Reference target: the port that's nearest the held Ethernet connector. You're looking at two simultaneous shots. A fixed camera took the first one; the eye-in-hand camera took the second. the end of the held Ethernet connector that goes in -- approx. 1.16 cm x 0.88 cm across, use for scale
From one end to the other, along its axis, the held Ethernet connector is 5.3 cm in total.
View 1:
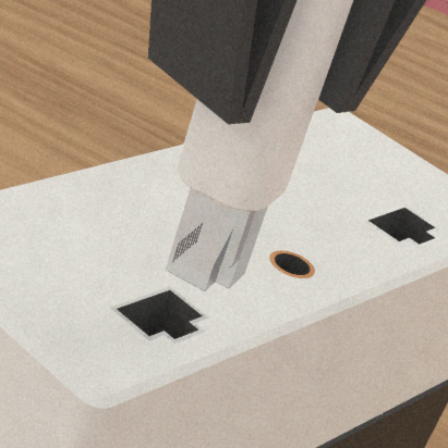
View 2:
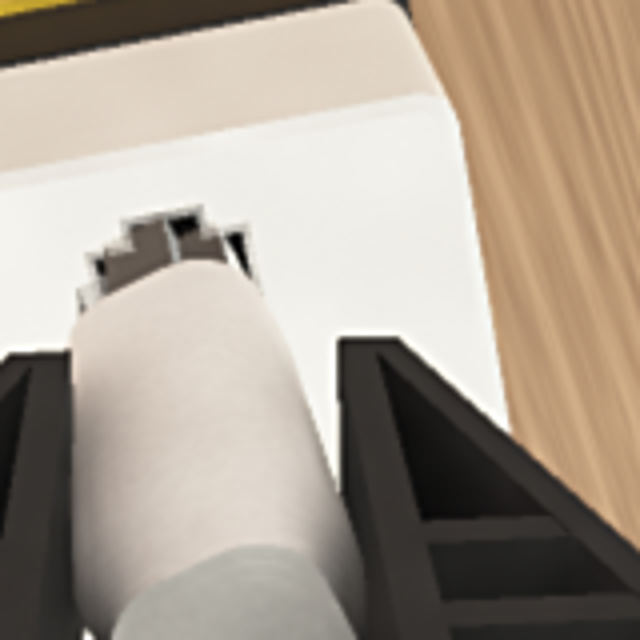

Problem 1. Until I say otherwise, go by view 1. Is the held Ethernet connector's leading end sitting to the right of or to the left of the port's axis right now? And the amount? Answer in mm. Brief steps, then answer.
Tip at (203, 265), port at (159, 312)
Gap along the axis ≈ 11.7 mm
Pushed straight in, it lands at (179, 328)
Its miss has a component of 24.0 px to the right
Scale that way ≈ 6.74 px/mm
Offset = 24.0 / 6.74 = 3.6 mm
Answer: 3.6 mm right
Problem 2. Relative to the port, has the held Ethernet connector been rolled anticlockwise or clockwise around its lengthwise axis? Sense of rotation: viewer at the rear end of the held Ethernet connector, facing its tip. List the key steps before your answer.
Across its tip, its midline runs from (177, 251) to (229, 279)
Matched to the port, that would run from (181, 248) to (225, 282)
So it's rolled about 15° anticlockwise
Answer: Anticlockwise
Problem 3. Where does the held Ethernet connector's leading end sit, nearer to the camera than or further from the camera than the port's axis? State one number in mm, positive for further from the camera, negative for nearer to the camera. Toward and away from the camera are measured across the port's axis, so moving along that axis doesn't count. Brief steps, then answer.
View 1: tip at (203, 265), port at (159, 312)
View 2: tip at (165, 290), port at (176, 286)
Let g be the gap along the axis, d the offset away from view 1's camera, and s the offset to the right in view 1
s ≈ 3.6 mm
In view 1 it looks 8.6 mm out along the axis: 0.84 g + 0.54 d - 0.01 s = 8.6
In view 2 it looks -0.8 mm across the axis (right is positive): -0.74 d - 0.68 s = -0.8
Solving: g = 11.7 mm, d = -2.2 mm
Answer: -2.2
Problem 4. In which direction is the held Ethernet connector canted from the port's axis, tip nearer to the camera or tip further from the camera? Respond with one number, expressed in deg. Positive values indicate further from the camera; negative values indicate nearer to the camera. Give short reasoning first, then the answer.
Tip at (203, 265)
20 mm back along its center line: (240, 150)
If it were straight, that would be at (247, 147)
The difference has a component of 3.8 px nearer to the camera
At about 3.15 px/mm, that's 3.8 / 3.15 = 1.2 mm
Its rear end leans asin(1.2 / 20) = 3° that way, so its tip points further from the camera
Answer: 3
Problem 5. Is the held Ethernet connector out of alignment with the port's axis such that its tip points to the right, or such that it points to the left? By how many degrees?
2° right
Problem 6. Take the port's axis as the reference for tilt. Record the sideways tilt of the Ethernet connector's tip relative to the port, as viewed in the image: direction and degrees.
Right, 2°
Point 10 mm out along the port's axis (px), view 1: (179, 259)
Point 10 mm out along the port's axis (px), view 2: (177, 332)
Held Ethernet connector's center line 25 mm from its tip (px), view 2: (192, 426)
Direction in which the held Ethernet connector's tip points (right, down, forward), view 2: [-0.09, -0.26, 0.96]
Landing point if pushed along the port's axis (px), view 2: (165, 238)
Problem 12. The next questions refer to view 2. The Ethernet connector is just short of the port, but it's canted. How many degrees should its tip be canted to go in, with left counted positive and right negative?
-4°
